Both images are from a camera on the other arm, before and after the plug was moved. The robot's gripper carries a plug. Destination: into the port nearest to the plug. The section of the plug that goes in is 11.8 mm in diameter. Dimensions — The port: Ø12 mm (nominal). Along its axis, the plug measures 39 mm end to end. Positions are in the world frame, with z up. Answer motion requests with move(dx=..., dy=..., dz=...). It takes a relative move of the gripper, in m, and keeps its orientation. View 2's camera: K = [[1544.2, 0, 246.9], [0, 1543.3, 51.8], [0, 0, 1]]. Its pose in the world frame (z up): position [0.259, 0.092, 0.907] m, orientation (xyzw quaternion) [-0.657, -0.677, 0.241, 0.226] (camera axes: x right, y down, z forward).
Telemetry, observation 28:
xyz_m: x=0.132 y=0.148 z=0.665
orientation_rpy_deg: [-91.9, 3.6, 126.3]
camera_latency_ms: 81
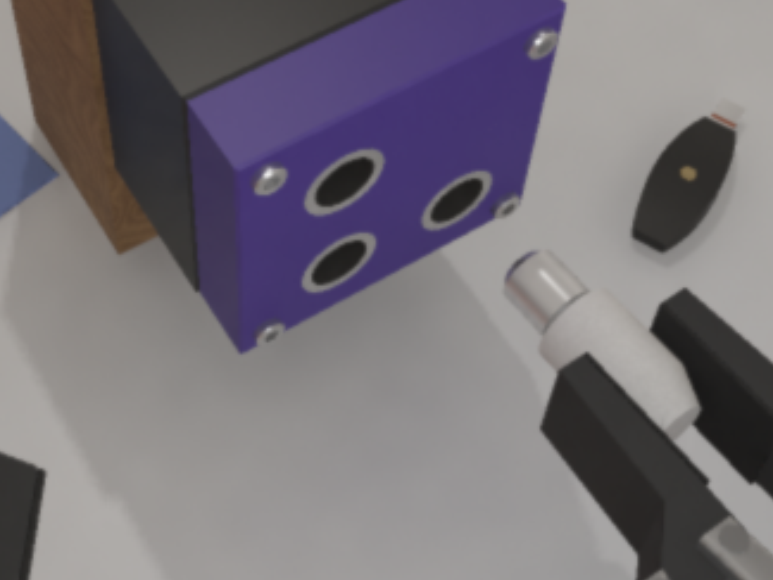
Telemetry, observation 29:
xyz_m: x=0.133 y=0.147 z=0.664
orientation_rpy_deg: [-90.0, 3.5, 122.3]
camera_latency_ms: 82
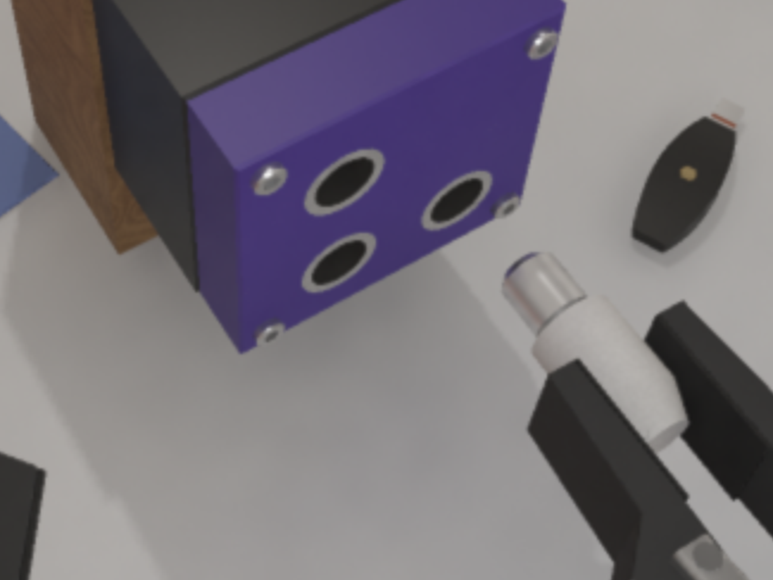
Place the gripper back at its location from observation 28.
move(dx=-0.001, dy=0.001, dz=0.001)

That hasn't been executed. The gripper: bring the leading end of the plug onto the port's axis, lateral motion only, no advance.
move(dx=0.001, dy=-0.002, dz=0.000)
